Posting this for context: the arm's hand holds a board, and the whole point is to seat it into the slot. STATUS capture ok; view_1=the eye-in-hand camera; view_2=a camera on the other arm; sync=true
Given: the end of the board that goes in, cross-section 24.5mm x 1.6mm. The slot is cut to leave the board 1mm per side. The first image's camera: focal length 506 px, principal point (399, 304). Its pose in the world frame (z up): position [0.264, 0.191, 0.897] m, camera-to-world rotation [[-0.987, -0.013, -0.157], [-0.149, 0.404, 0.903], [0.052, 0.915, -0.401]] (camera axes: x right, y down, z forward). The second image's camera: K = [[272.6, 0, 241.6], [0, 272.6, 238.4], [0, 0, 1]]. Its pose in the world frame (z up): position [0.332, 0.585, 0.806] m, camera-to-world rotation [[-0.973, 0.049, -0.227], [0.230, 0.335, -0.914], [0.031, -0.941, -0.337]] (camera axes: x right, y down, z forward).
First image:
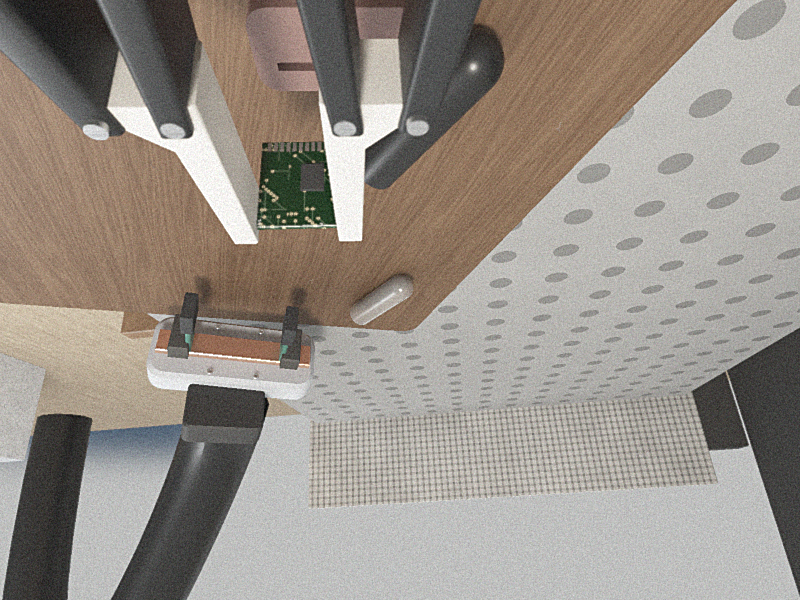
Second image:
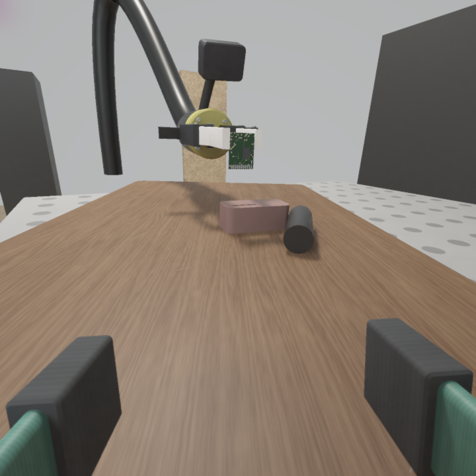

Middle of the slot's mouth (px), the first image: (315, 66)
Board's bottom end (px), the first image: (300, 143)
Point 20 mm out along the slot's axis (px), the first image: (314, 109)
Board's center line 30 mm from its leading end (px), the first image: (298, 220)
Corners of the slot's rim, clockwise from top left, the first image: (277, 62), (352, 62), (352, 70), (278, 71)
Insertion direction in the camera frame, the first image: [-0.05, -0.91, 0.40]
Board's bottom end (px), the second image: (240, 169)
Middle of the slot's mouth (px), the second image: (244, 205)
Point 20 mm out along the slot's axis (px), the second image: (244, 184)
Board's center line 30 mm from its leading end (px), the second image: (241, 135)
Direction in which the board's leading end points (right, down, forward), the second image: [-0.03, 0.94, 0.34]
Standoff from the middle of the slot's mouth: 0.0349 m
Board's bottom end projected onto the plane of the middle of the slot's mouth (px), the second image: (239, 205)
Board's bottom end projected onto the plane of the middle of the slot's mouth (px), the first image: (303, 66)

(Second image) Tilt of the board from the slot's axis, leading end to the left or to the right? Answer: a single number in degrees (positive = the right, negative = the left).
0

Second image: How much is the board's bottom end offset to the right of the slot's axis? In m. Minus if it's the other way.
-0.0041

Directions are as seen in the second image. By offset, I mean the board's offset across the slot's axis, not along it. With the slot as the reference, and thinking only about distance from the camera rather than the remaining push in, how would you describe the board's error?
Closer to the camera than the target

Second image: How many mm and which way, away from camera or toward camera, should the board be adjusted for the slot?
1.2 mm away from the camera.

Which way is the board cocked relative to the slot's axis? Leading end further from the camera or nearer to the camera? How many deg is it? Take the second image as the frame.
0°

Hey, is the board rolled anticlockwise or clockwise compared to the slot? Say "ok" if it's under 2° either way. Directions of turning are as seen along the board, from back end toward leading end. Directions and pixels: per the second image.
ok

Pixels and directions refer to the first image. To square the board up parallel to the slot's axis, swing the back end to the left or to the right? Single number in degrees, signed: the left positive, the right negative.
0
